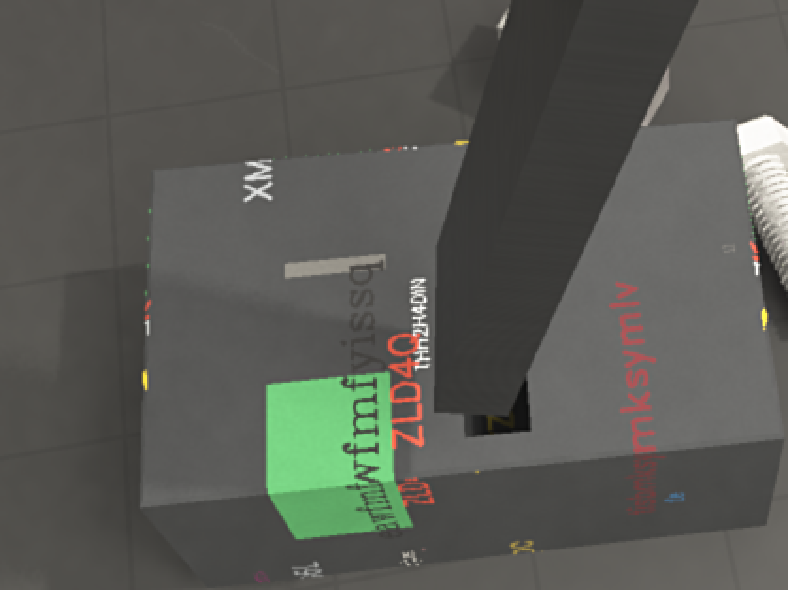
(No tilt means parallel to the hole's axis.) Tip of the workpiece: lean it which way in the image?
Right
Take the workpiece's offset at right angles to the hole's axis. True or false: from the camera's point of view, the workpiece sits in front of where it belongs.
True
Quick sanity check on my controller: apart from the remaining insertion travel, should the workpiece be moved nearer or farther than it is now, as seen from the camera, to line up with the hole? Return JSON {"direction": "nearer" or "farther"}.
{"direction": "farther"}
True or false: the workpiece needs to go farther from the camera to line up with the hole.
True
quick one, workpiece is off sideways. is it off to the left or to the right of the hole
to the left
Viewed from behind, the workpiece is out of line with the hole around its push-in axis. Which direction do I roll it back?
Counterclockwise
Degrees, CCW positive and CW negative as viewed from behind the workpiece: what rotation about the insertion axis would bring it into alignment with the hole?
4°
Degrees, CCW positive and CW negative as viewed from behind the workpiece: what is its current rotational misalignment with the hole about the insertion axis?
-4°
